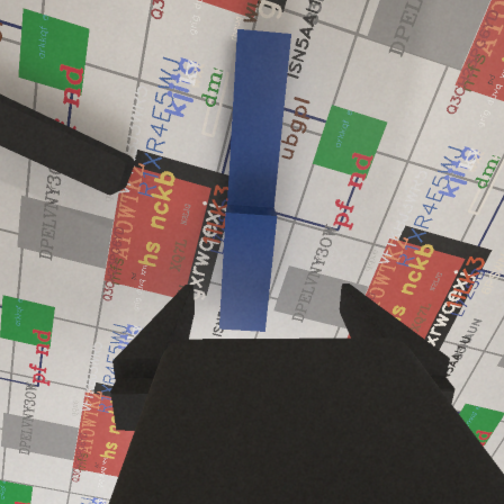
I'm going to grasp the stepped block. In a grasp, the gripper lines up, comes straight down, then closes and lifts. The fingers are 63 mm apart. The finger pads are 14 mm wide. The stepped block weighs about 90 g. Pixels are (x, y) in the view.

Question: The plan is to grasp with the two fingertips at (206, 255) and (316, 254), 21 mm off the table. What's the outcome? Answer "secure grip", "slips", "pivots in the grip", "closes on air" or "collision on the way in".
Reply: secure grip
